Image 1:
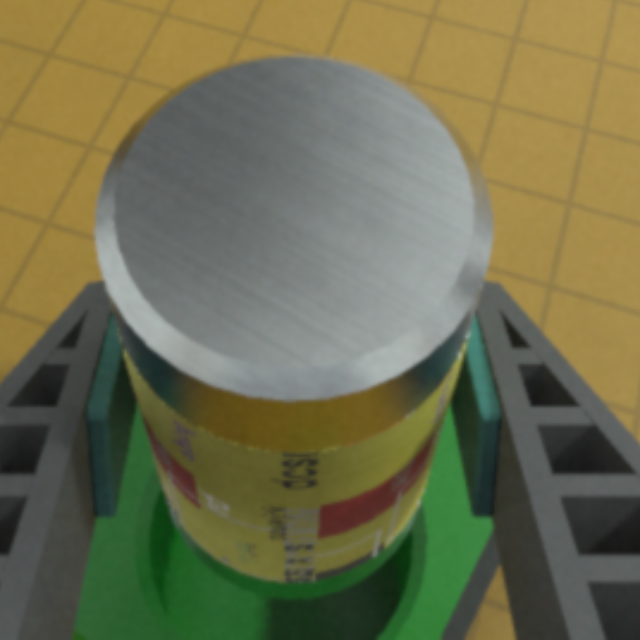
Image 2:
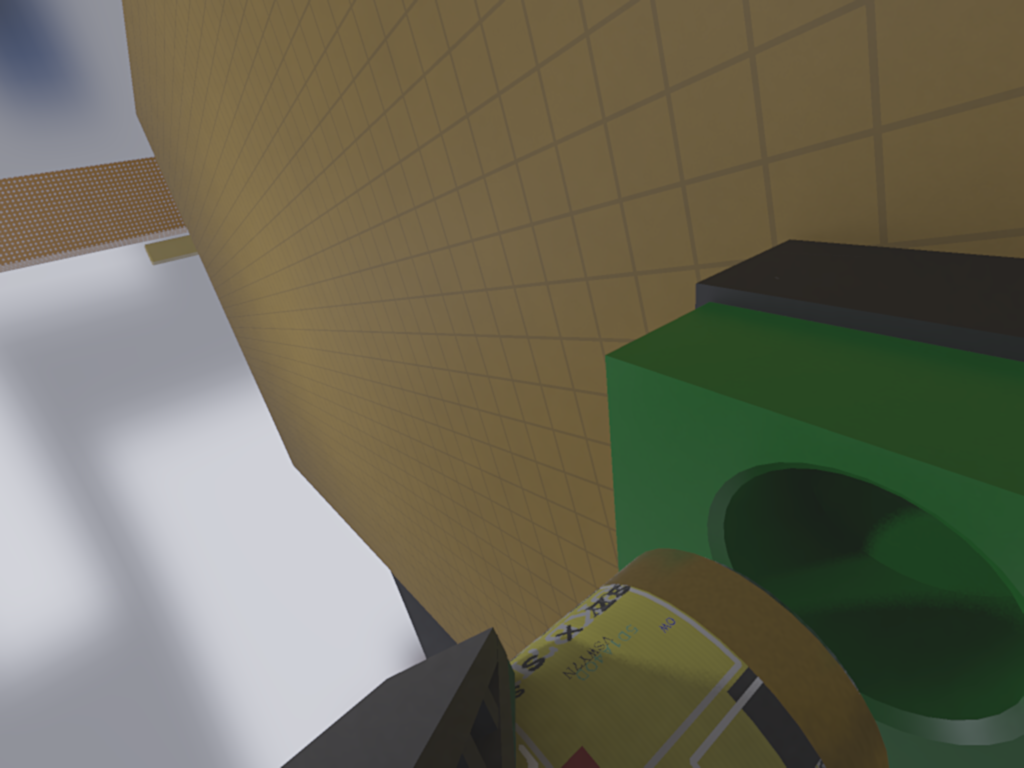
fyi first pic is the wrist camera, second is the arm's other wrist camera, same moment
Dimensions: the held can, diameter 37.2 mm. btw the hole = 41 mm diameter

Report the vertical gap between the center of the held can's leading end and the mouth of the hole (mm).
19.2 mm
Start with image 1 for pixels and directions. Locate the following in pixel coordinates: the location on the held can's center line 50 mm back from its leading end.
(293, 305)
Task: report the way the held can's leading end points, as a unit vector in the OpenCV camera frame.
[0.00, 0.63, 0.78]
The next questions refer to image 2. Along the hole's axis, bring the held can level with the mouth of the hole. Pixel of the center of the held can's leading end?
(808, 582)
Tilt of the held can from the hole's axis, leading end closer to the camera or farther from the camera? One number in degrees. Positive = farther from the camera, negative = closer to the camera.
0
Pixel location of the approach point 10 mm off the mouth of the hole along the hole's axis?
(806, 639)
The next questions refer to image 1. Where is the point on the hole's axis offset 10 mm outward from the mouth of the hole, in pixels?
(280, 511)
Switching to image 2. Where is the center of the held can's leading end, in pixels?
(739, 661)
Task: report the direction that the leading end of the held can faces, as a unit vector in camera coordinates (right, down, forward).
[0.78, -0.38, 0.49]
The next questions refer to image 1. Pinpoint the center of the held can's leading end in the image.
(293, 461)
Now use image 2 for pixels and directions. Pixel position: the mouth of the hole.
(840, 597)
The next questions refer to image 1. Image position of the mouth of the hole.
(280, 530)
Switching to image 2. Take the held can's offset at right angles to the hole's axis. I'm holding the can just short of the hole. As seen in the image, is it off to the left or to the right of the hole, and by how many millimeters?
To the left, 4.2 mm
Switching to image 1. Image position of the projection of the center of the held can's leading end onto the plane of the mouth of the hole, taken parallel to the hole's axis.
(293, 503)
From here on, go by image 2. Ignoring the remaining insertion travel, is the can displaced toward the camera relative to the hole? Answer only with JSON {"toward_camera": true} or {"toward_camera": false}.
{"toward_camera": false}
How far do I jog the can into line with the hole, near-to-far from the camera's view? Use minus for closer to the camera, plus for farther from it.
-1.8 mm
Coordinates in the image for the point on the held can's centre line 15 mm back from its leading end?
(670, 739)
